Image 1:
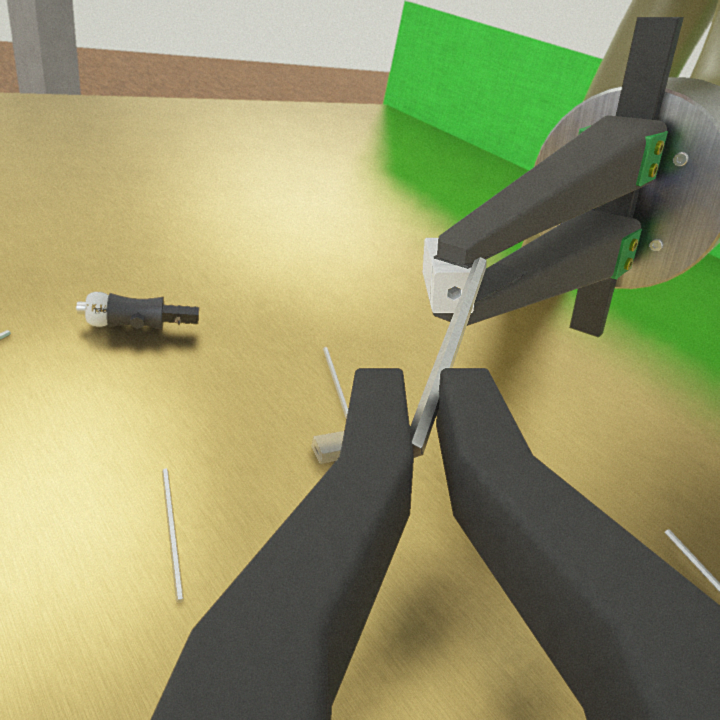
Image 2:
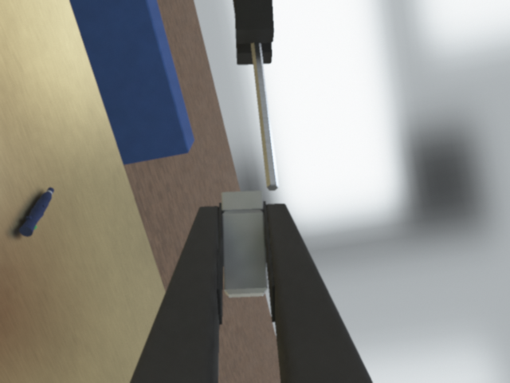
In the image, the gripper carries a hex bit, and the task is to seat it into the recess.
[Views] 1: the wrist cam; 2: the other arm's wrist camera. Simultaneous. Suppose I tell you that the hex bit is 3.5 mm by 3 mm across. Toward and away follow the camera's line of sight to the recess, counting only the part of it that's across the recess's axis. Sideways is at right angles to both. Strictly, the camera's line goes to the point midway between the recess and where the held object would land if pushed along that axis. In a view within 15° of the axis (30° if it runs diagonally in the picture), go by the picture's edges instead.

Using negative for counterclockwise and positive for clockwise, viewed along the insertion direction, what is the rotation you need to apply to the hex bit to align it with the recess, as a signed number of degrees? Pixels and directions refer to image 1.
+8°

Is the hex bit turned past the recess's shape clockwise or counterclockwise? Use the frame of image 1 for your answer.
counterclockwise

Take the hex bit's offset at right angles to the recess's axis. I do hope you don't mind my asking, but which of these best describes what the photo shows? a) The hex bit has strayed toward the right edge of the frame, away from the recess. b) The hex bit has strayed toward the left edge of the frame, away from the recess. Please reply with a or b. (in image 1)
a

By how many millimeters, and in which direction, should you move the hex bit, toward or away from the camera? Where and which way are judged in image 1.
5.4 mm away from the camera

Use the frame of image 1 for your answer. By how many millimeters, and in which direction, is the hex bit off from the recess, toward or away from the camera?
5.4 mm toward the camera

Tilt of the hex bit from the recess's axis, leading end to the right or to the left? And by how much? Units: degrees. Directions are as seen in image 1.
17 degrees right

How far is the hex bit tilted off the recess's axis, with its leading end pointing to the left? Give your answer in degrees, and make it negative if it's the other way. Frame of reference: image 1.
-17

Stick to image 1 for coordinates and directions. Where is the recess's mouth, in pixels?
(454, 293)

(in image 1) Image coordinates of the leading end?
(480, 263)

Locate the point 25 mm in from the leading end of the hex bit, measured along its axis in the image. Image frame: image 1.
(465, 306)

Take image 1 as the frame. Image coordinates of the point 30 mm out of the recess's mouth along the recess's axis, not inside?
(473, 349)

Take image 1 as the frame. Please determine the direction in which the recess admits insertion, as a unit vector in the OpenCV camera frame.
[0.00, -0.52, 0.85]

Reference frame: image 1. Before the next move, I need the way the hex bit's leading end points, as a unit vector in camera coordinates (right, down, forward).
[0.31, -0.52, 0.79]

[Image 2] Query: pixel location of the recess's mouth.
(242, 196)

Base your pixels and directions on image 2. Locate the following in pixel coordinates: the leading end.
(272, 188)

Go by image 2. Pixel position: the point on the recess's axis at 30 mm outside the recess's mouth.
(238, 103)

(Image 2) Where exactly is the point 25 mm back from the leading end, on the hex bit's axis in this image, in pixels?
(265, 122)

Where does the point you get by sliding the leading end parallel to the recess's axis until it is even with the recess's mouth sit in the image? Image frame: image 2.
(272, 189)

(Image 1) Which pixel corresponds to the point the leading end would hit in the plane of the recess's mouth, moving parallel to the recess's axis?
(480, 262)

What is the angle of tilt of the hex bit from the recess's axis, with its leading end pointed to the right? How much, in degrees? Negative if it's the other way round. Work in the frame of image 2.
+2

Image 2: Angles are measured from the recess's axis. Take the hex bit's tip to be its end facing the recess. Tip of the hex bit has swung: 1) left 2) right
2
